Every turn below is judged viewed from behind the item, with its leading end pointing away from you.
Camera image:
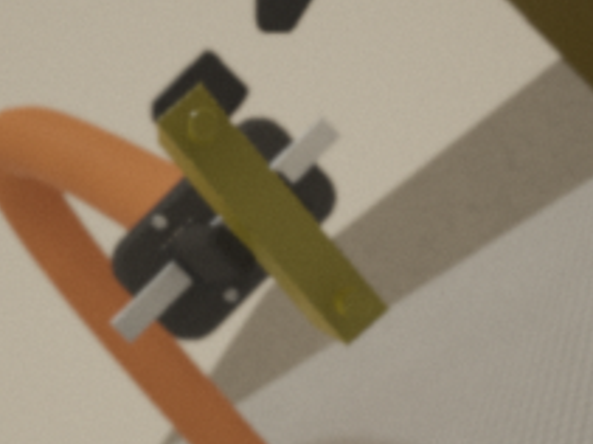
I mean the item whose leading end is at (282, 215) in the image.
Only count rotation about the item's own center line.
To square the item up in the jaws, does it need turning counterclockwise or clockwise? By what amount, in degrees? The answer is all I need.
4 deg clockwise
